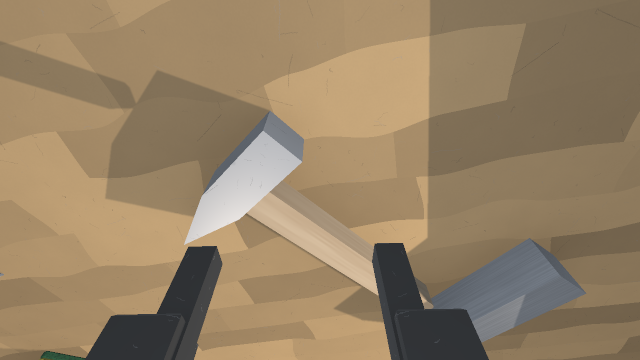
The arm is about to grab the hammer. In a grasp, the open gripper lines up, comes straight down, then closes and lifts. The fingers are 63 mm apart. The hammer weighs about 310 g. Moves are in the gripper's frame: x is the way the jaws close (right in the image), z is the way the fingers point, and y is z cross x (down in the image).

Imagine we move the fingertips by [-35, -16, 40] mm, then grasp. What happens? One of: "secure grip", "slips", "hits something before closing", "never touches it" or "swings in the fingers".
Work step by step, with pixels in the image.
Open fingertips: [164, 168] and [292, 166]
Their height above the table: 15 mm
Way in: a finger hits the hammer at [292, 170].
Answer: hits something before closing

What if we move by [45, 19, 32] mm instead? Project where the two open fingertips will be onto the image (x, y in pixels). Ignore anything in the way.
[326, 228] and [441, 226]

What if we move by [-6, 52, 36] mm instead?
[245, 262] and [346, 261]

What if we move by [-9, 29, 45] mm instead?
[236, 226] and [341, 224]

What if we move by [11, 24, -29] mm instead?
[242, 353] and [407, 350]

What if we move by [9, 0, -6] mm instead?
[239, 264] and [398, 261]

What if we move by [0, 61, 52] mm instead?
[260, 252] and [352, 251]
